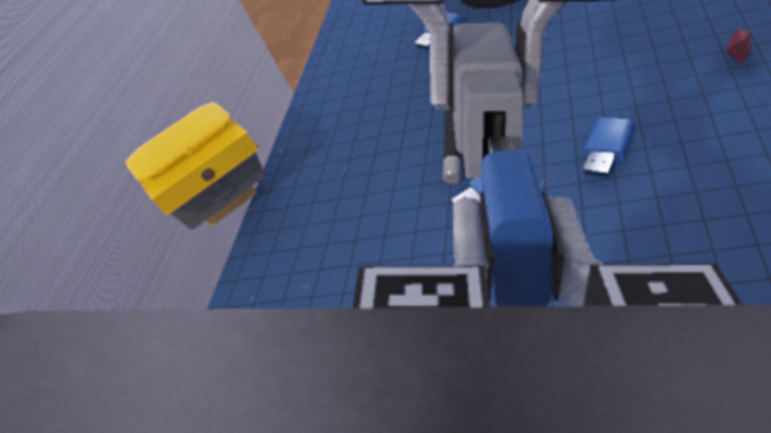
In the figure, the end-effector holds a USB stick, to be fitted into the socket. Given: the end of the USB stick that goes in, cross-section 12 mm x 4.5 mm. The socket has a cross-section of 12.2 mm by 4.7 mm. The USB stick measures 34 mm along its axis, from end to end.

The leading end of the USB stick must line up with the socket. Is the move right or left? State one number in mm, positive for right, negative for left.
-0.2
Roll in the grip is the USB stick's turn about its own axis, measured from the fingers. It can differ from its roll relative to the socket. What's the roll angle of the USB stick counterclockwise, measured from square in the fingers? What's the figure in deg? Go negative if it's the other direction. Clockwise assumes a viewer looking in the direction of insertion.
5
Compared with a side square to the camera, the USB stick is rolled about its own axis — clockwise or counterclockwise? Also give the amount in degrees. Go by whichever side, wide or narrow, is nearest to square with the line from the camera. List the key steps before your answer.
Across its leading end, its midline runs from [489, 163] to [511, 161]
Square to the camera, that would run from [489, 165] to [511, 160]
So it's rolled about 9° clockwise
Final answer: clockwise, 9°
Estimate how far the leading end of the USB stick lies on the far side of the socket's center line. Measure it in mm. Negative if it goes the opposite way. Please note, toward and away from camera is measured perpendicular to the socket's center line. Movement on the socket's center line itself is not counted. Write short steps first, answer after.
Leading end at [500, 162], socket at [494, 138]
Gap along the axis ≈ 2.8 mm
Pushed straight in, it lands at [499, 156]
Its miss has a component of 18.6 px away from the camera
Scale that way ≈ 4.29 px/mm
Offset = 18.6 / 4.29 = 4.3 mm
Final answer: 4.3
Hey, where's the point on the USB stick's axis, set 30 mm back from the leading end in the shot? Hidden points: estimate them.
[519, 251]
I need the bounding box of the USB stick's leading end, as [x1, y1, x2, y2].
[488, 135, 512, 188]
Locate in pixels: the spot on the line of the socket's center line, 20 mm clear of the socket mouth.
[504, 189]
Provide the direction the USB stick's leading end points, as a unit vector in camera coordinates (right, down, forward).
[-0.01, -0.53, 0.85]
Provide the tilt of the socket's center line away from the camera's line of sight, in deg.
27°
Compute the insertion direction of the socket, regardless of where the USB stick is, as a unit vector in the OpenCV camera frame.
[-0.01, -0.53, 0.85]
